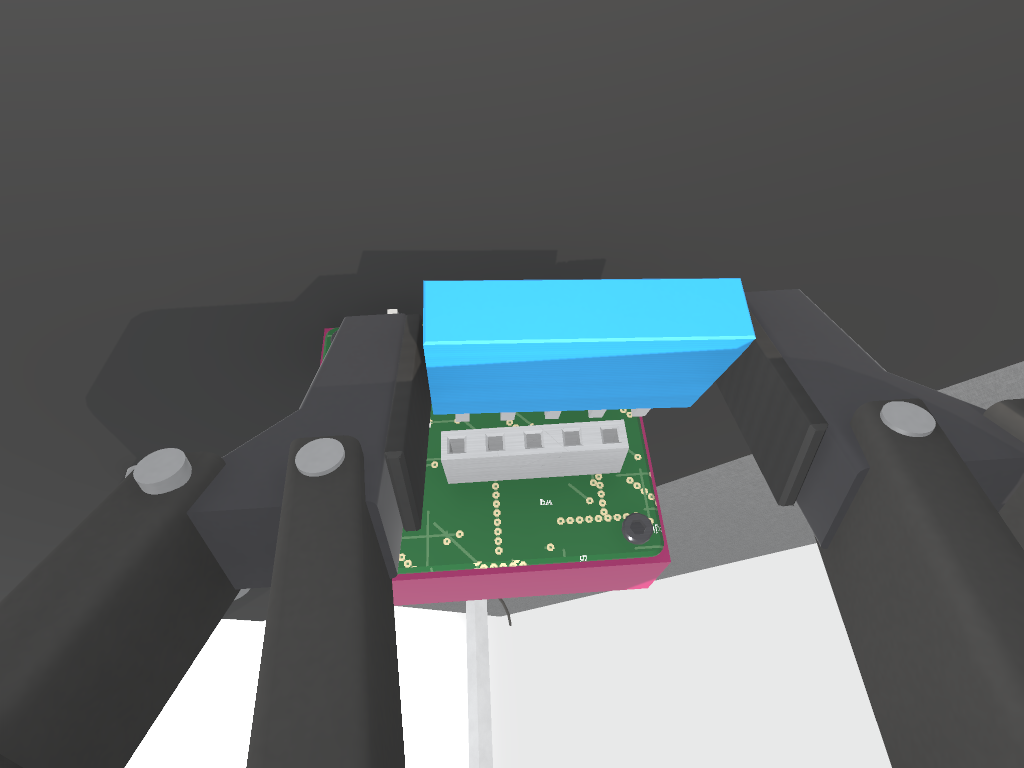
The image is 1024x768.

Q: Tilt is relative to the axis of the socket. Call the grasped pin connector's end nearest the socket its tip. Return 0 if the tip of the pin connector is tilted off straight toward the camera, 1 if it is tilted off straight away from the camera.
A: 1

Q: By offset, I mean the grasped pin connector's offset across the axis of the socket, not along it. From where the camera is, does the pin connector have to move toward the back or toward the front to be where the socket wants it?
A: back

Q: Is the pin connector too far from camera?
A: No

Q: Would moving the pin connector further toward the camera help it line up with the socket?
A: No

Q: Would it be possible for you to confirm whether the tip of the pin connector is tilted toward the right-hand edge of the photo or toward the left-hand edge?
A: It is tilted toward the left-hand edge.

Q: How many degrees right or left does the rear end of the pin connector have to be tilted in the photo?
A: 6° left.

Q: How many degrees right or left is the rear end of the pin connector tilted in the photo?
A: 6° right.

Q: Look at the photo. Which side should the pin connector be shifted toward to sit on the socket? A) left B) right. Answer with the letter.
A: A

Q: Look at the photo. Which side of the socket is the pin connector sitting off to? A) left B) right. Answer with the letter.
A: B

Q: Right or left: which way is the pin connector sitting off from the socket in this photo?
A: right
